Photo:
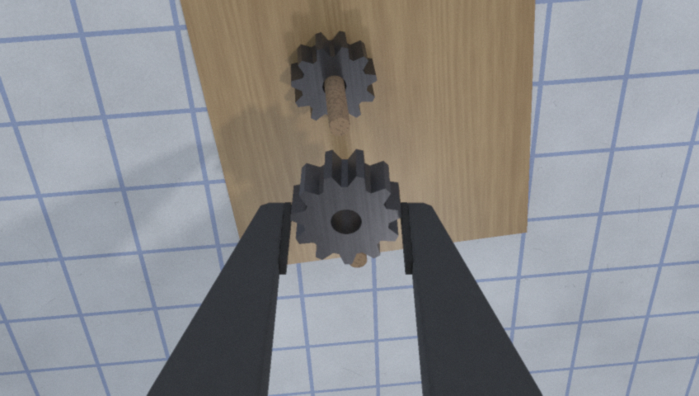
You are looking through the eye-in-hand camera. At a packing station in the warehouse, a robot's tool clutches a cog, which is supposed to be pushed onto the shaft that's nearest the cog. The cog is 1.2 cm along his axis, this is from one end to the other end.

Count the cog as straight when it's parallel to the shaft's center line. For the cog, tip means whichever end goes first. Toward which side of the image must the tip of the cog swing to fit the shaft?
Left

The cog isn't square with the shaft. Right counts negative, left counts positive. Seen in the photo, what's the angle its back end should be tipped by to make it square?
-4°

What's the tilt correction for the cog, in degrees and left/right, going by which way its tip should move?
4° left
